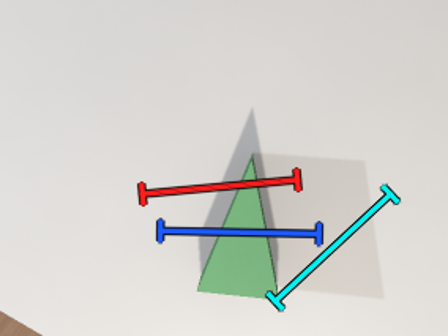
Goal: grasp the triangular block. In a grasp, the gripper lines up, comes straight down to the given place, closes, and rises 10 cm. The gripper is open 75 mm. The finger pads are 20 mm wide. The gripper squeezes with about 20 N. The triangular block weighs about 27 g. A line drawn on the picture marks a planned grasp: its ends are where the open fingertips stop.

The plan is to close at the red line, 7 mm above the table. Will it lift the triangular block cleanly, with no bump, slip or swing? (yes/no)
yes
